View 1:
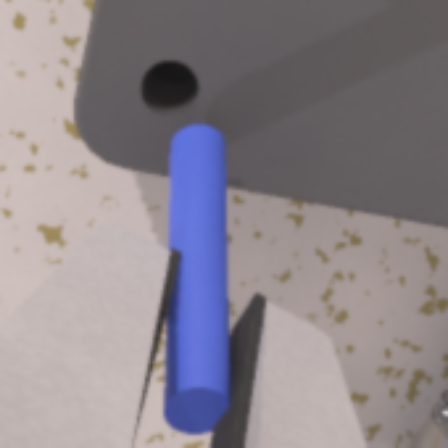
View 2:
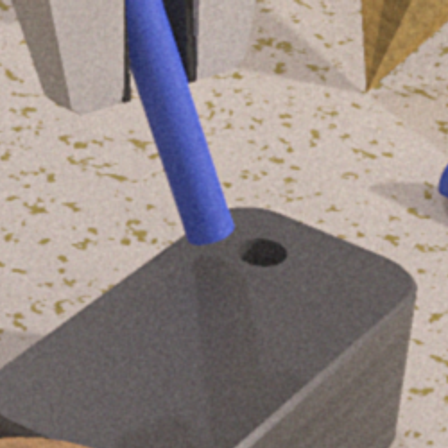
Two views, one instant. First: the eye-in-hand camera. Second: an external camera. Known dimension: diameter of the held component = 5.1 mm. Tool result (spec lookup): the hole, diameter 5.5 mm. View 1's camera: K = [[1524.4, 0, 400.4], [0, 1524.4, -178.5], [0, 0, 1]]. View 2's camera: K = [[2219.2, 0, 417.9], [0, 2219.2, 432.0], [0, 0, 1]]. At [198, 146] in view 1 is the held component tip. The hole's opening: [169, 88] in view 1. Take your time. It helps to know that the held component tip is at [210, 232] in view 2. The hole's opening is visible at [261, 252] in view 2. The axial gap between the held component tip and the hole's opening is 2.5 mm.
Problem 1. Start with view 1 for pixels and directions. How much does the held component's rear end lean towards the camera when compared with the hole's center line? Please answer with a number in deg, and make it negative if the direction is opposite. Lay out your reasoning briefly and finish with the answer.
If it were straight, the held component would be seen about 18° from end-on
It's seen about 40° from end-on
Its rear end leans 40 - 18 = 22° further from the camera, so its tip points nearer to the camera
Answer: -22
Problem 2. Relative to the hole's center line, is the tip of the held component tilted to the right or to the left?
Left
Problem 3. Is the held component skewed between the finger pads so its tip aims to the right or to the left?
Left
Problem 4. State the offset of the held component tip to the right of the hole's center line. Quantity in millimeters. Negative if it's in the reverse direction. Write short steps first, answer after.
Tip at [198, 146], hole at [169, 88]
Gap along the axis ≈ 2.5 mm
Pushed straight in, it lands at [199, 138]
Its miss has a component of 36.6 px to the right
Scale that way ≈ 10.45 px/mm
Offset = 36.6 / 10.45 = 3.5 mm
Answer: 3.5
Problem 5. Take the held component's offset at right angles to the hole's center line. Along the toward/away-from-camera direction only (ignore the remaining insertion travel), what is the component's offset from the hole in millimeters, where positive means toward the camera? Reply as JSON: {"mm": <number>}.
{"mm": -4.5}
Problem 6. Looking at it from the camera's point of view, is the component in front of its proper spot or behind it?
behind
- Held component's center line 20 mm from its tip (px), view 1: [197, 302]
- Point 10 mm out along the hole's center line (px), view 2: [269, 171]
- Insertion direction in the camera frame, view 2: [-0.13, 0.79, 0.60]
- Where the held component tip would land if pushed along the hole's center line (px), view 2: [208, 252]
